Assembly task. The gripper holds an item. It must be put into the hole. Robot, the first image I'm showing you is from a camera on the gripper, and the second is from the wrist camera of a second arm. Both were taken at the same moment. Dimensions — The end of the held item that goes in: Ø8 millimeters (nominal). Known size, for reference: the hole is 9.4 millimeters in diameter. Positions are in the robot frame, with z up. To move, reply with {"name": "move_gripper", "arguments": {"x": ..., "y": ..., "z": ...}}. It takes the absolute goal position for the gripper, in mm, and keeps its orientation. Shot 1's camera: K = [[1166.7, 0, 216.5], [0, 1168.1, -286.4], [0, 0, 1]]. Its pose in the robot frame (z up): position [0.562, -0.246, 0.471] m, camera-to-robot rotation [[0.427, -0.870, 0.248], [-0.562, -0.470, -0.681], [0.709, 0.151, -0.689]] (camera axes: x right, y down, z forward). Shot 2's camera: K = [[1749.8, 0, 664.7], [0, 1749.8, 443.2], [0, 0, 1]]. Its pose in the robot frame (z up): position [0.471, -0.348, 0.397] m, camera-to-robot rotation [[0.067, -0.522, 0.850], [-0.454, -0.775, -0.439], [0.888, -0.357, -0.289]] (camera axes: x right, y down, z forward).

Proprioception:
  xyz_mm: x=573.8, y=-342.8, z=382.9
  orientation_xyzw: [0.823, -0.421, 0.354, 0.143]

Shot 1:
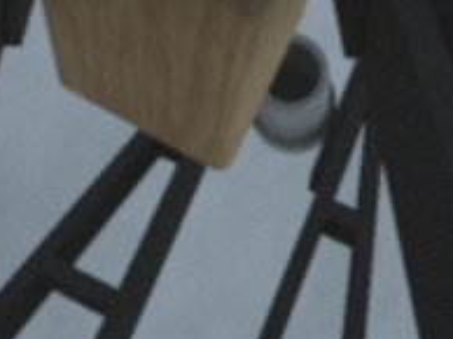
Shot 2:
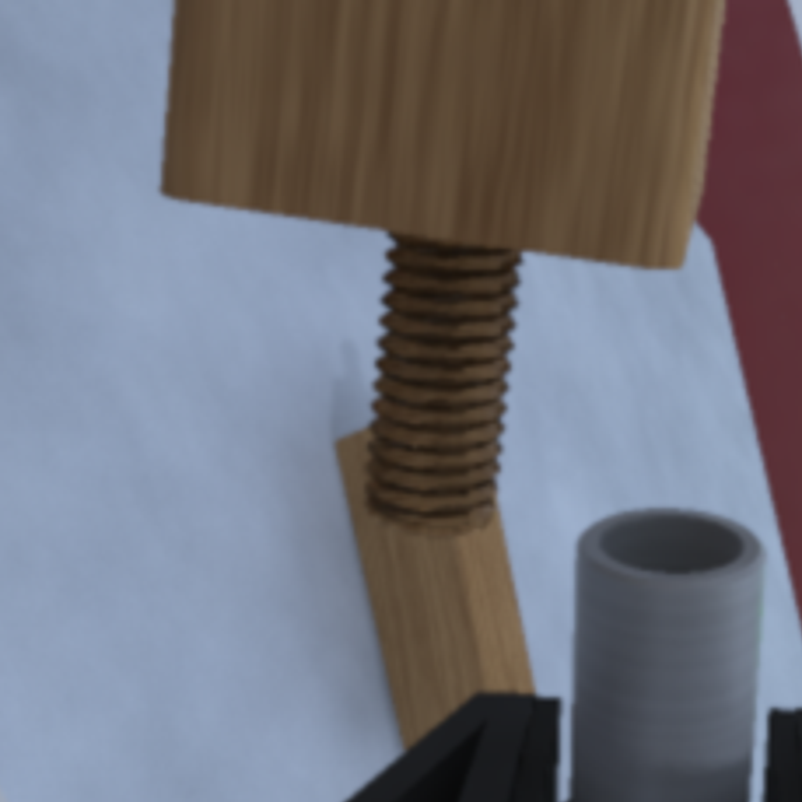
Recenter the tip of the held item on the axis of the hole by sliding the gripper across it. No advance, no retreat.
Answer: {"name": "move_gripper", "arguments": {"x": 581.9, "y": -351.0, "z": 394.6}}

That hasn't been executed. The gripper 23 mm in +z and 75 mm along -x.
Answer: {"name": "move_gripper", "arguments": {"x": 498.8, "y": -342.8, "z": 405.9}}

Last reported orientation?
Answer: [0.823, -0.421, 0.354, 0.143]
